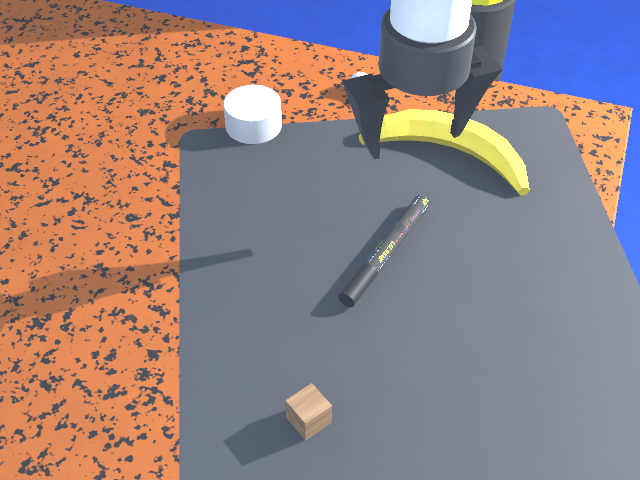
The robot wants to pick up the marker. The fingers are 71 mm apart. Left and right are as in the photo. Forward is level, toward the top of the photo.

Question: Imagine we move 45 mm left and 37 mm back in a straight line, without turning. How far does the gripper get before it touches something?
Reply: All the way
